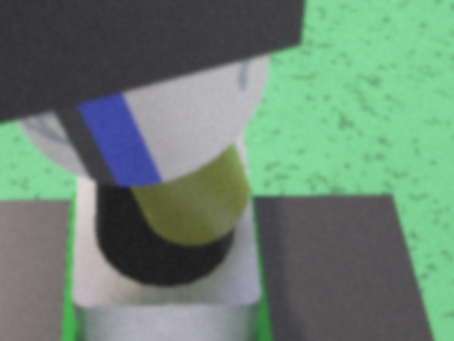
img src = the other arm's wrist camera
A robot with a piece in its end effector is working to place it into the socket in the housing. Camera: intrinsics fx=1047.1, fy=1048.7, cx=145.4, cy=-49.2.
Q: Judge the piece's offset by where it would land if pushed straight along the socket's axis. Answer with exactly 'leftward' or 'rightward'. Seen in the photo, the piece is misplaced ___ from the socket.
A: rightward
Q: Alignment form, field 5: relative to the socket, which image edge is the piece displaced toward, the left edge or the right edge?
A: Right edge
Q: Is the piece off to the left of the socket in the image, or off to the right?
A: It's off to the right.
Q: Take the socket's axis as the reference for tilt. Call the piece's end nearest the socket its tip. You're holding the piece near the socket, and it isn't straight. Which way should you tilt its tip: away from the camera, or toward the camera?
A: toward
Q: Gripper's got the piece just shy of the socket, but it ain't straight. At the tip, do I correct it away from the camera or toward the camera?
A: Toward
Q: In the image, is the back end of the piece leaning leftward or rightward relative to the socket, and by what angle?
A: Leftward, 13.6°
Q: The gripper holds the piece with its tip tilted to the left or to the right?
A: The tip is tilted to the right.
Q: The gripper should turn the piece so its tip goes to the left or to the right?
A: So the tip goes to the left.
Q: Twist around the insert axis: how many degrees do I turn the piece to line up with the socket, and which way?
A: 19.1°, clockwise
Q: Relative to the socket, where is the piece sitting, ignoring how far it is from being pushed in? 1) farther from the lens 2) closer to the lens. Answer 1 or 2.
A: 1
